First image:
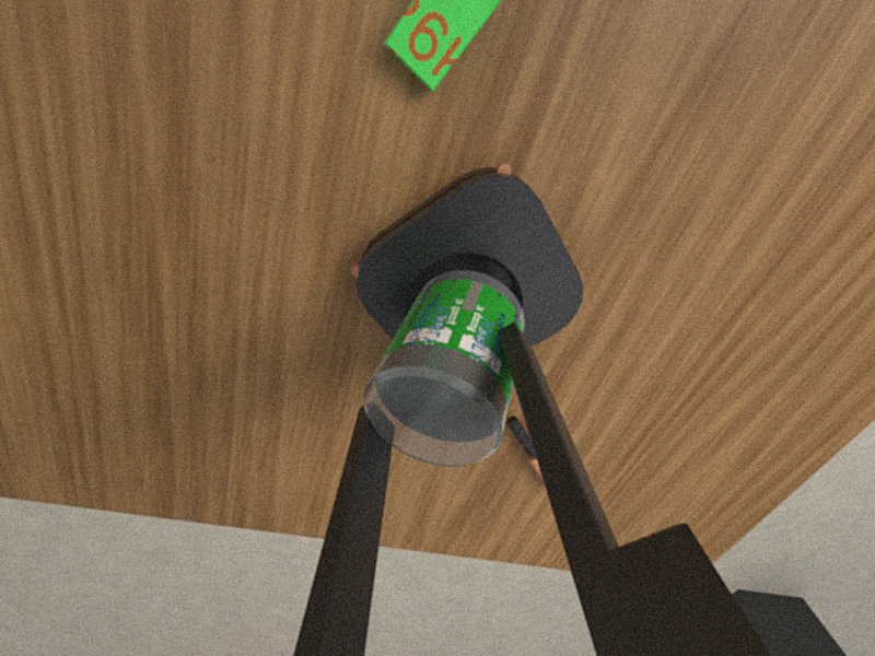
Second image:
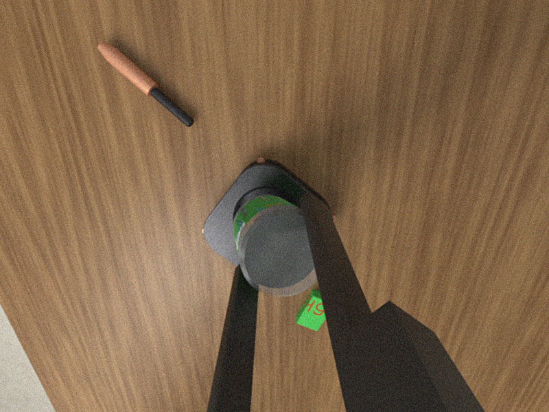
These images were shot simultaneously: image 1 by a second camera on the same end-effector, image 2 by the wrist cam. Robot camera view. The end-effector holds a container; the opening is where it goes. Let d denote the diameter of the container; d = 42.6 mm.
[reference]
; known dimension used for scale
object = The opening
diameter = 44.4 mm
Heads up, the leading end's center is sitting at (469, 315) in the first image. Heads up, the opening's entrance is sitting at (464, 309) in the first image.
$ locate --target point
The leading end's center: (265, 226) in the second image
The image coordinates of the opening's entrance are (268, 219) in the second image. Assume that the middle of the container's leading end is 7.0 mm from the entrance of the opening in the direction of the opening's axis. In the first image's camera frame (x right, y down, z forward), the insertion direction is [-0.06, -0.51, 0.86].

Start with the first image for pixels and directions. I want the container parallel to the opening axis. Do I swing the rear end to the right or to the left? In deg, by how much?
right, 21 degrees
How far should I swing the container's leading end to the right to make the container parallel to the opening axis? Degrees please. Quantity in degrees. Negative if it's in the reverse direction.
-21
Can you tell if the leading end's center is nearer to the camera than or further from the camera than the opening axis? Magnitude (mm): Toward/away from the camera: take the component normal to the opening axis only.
nearer, 0.6 mm
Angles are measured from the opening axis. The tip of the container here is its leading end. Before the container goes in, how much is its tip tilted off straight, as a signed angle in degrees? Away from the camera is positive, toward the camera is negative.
-2°
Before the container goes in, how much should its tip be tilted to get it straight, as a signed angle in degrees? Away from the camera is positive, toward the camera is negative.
+2°
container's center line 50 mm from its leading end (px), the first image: (433, 410)
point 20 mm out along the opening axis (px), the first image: (470, 335)
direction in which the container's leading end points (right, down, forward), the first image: [0.28, -0.60, 0.75]
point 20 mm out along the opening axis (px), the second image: (264, 234)
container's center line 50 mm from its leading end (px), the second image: (284, 251)
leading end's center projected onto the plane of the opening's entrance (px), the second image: (266, 221)
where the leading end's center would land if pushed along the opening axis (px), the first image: (467, 307)
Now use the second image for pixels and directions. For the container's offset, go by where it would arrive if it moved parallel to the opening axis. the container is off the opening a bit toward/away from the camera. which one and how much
away, 1.6 mm
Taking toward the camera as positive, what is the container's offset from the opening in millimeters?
-1.6 mm
